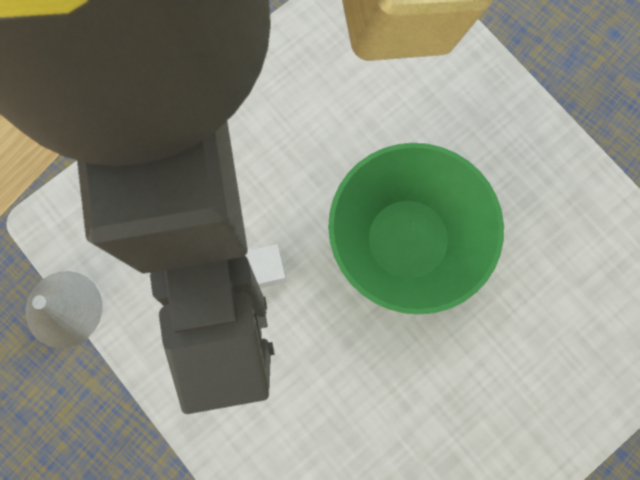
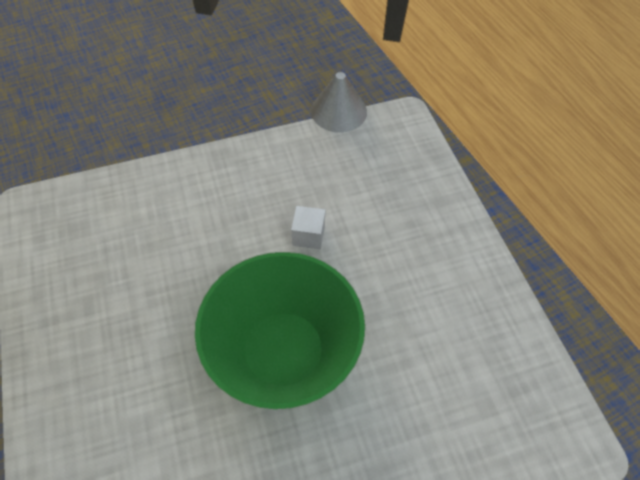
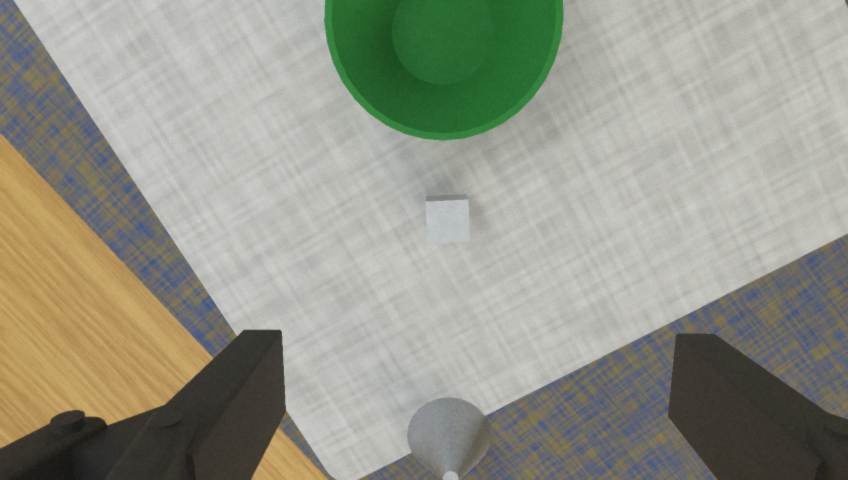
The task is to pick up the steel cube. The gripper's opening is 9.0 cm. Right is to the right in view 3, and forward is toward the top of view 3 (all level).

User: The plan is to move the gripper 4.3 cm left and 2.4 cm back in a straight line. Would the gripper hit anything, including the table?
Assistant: No.
